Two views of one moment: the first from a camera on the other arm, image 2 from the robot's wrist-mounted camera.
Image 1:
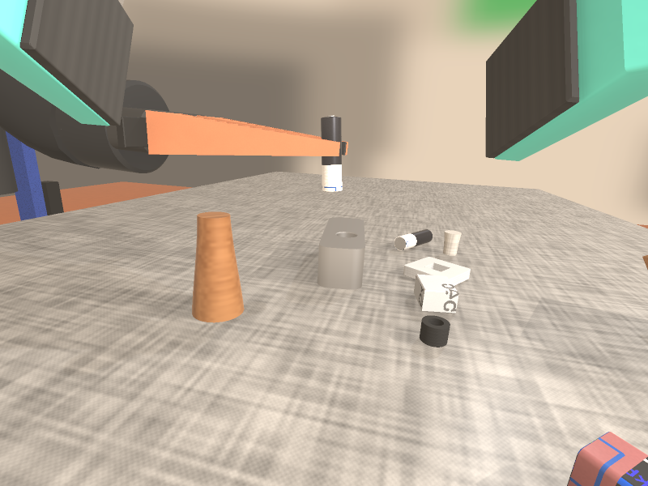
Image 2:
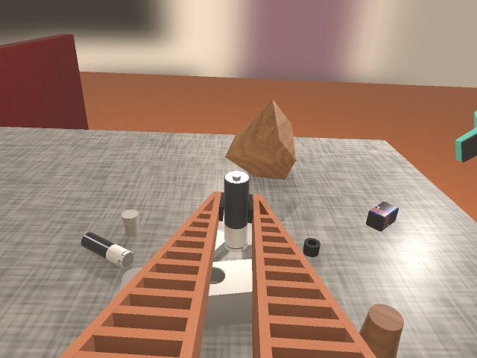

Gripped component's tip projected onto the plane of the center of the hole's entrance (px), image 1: (329, 237)
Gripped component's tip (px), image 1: (332, 191)
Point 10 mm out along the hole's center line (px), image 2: (213, 264)
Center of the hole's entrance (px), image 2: (213, 275)
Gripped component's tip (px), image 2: (235, 244)
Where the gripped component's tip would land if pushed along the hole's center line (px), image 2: (233, 286)

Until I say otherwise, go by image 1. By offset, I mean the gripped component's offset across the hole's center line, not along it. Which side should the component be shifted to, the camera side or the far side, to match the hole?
The far side, 12.2 mm.

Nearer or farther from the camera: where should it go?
farther
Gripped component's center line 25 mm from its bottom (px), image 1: (331, 155)

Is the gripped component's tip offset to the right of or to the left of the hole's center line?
Left

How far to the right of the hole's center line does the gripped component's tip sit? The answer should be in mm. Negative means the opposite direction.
-12.7
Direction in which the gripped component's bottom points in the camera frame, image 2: [-0.01, 0.85, 0.52]

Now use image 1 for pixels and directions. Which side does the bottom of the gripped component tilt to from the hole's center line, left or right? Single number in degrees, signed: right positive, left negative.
4
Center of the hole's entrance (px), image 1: (346, 234)

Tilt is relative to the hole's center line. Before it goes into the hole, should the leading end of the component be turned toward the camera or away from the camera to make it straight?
away

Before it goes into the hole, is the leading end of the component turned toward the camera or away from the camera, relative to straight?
toward
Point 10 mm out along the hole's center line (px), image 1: (347, 222)
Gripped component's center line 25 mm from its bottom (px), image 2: (236, 213)
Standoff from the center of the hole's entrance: 35.0 mm

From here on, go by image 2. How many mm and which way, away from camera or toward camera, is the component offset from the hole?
10.1 mm toward the camera.

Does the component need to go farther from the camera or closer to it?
Farther from the camera, by 10.1 mm.

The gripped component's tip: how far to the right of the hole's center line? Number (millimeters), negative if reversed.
14.4
